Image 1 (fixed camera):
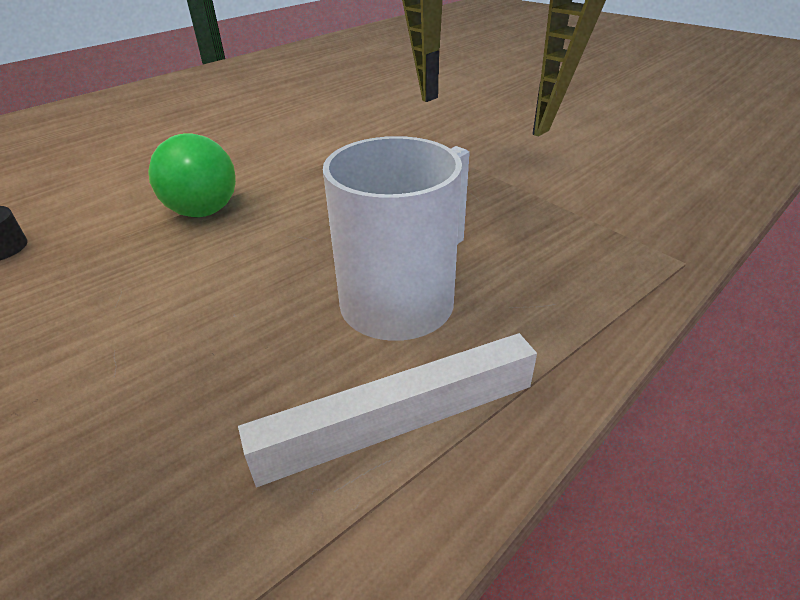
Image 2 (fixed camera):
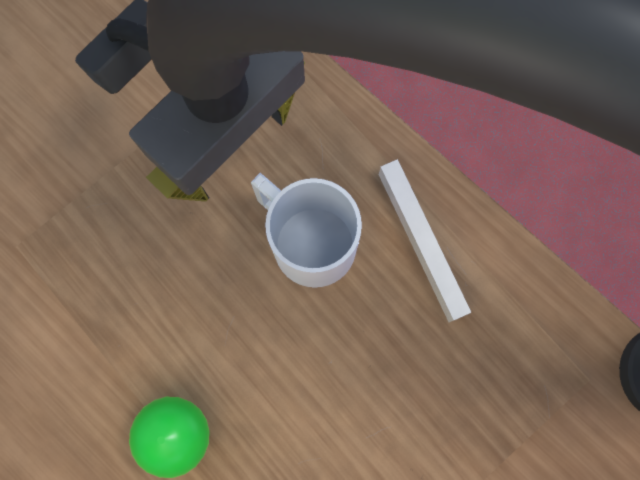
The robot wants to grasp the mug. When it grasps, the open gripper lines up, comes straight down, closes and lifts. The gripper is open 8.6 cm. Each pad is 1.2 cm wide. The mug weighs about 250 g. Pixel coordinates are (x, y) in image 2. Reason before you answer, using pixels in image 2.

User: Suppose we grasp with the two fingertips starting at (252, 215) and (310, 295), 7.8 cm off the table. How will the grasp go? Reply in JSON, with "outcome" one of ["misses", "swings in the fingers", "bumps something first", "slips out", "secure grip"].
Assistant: Way in: clear.
The fingers overlap it by 2.5 cm from their tips.
They meet a corner or a slope.
That's too steep for friction to hold.
Answer: {"outcome": "slips out"}
